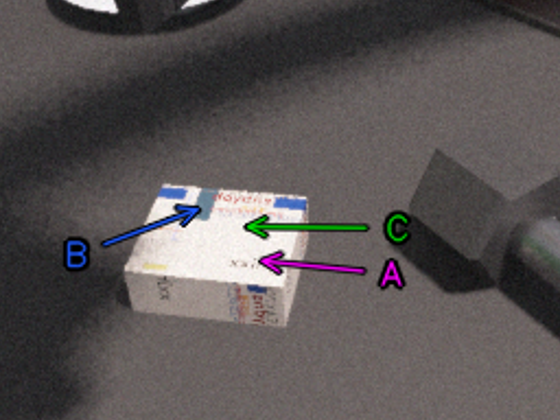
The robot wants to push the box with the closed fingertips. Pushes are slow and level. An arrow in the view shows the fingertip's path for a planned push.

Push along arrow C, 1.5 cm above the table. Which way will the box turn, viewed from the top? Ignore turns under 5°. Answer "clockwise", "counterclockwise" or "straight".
counterclockwise
